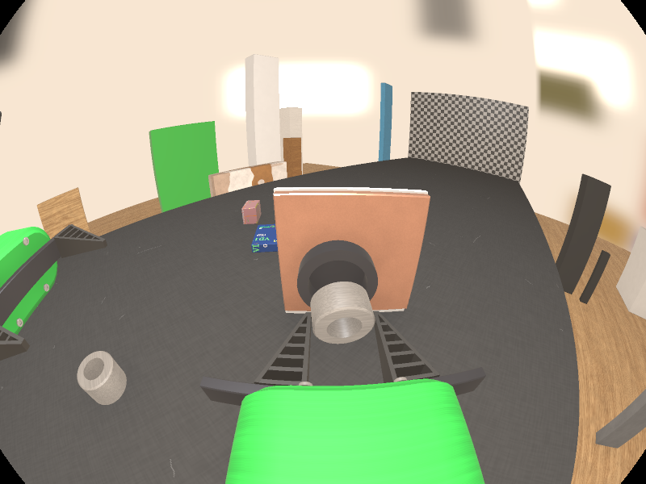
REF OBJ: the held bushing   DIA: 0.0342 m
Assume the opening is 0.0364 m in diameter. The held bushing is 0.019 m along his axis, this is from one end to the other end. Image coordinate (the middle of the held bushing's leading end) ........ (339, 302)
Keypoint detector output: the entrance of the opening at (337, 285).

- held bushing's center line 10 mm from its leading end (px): (342, 315)
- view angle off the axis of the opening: 37°
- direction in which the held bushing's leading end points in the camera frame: [-0.10, -0.56, 0.82]
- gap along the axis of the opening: 10 mm
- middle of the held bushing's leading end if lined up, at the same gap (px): (338, 296)
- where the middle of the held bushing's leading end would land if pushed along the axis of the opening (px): (338, 292)
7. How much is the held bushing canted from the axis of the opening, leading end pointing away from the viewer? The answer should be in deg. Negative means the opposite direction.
-8
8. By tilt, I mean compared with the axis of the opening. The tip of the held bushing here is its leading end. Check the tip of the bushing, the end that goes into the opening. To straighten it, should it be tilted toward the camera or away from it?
Away from it
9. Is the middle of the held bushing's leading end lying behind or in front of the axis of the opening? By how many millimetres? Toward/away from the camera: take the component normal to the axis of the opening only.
5 mm behind
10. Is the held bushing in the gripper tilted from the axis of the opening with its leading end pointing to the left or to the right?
left
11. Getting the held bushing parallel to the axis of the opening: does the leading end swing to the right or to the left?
right
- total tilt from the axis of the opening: 9°
